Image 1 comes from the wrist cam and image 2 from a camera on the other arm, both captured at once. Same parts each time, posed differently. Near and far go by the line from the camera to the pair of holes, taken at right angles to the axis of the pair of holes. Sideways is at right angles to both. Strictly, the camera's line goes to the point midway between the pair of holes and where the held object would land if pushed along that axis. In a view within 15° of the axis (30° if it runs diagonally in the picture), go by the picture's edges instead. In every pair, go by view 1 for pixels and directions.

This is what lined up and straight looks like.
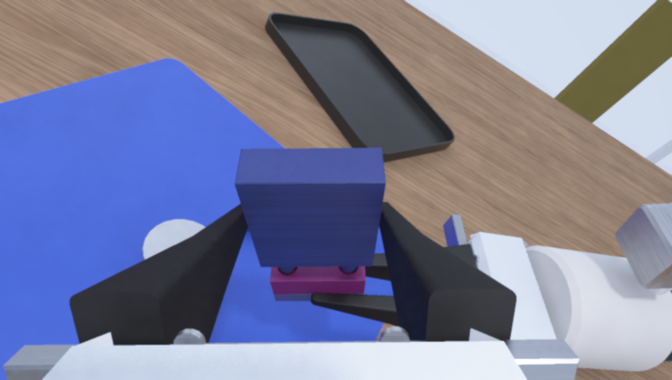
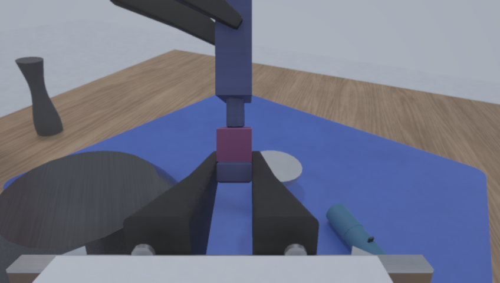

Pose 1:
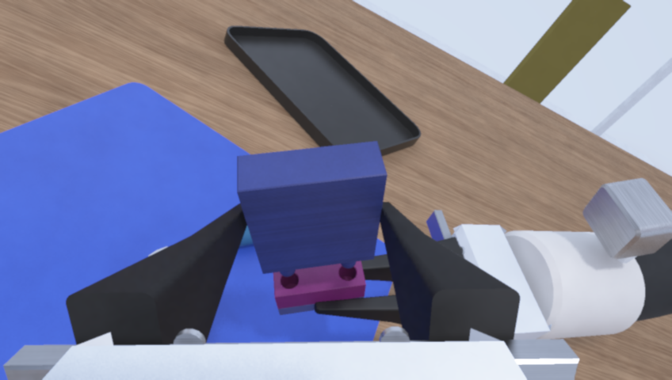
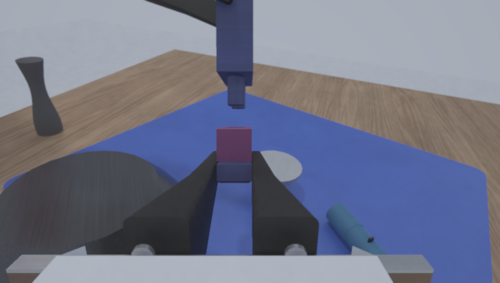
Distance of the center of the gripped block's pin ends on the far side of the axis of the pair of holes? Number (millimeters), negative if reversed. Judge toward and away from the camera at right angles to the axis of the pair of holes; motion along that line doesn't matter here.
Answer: 0.5

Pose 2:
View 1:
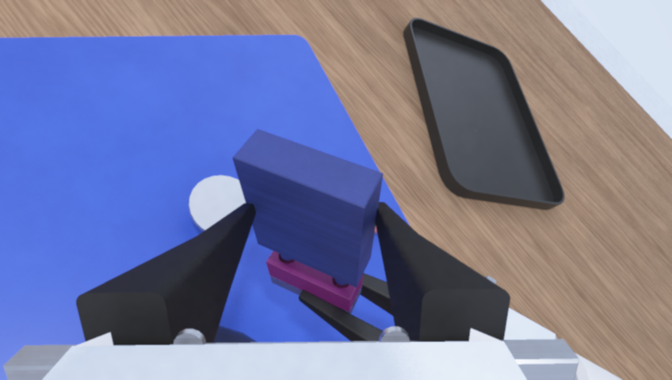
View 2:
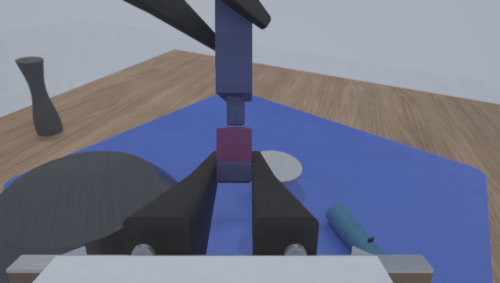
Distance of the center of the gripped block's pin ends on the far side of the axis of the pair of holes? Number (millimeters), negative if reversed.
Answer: 0.0

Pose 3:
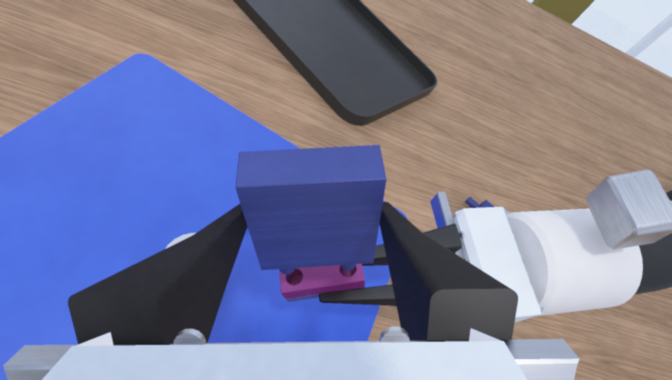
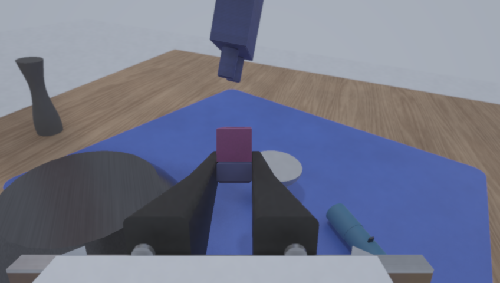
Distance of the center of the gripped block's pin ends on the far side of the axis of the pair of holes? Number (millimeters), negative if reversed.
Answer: -3.2

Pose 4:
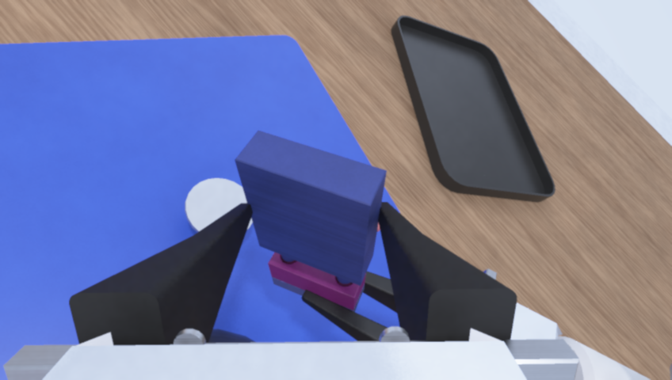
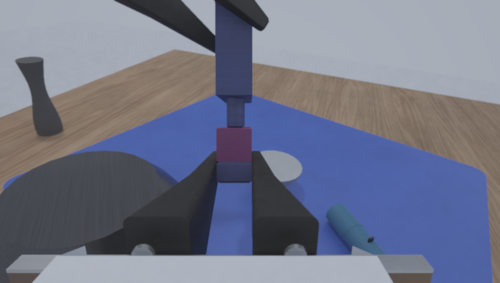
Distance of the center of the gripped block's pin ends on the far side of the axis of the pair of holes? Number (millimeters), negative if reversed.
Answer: 0.1
